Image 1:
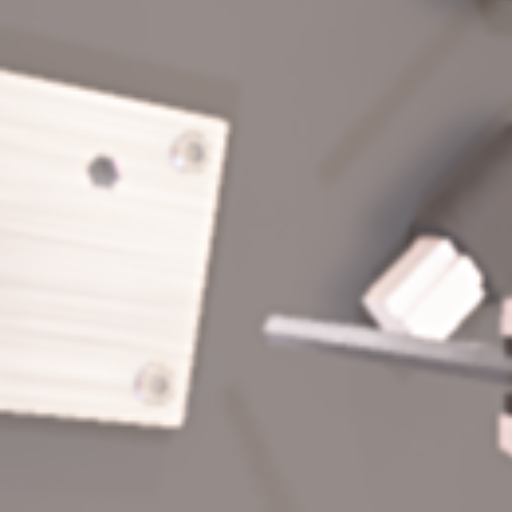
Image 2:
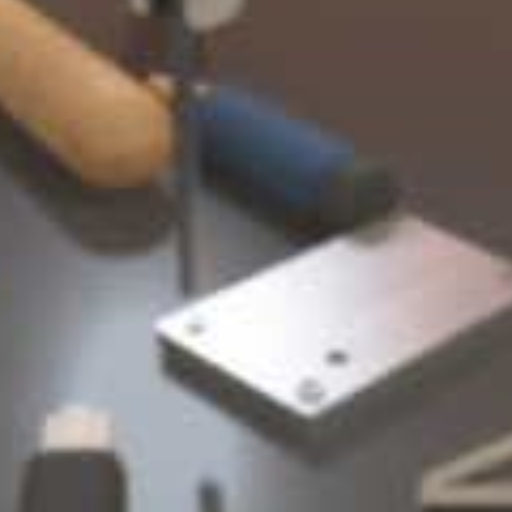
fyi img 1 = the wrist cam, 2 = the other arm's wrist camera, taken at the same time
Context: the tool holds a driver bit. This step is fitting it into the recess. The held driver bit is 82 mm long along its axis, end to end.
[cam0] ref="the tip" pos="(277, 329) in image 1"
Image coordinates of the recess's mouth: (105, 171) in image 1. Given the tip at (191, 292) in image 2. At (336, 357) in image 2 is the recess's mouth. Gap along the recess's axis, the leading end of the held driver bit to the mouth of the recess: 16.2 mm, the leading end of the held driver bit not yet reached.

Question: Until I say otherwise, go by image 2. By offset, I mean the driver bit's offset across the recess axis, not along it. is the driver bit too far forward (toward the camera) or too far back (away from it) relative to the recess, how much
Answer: too far forward, 1.3 mm

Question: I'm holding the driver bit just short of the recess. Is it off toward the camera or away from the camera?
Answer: It's off toward the camera.

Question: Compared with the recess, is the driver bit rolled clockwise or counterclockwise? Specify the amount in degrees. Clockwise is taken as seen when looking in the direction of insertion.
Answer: Unclear from this view: somewhere between 4° counterclockwise and 35° counterclockwise. I'd look again from closer, or from another side.

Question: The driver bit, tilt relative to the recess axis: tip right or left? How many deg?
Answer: 0°

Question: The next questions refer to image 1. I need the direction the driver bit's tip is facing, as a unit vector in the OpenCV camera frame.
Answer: [-0.59, -0.03, 0.81]

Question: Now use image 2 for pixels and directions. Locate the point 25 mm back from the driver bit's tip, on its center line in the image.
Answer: (186, 175)

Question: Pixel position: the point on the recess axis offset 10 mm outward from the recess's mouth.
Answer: (337, 314)

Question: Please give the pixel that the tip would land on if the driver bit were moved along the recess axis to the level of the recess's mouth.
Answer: (194, 362)

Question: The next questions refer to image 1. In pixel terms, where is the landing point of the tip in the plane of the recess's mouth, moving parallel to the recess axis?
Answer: (219, 320)

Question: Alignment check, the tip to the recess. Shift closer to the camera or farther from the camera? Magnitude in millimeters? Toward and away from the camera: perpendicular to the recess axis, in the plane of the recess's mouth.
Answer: 20.2 mm closer

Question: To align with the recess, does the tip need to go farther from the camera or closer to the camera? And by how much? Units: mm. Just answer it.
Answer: 20.2 mm closer
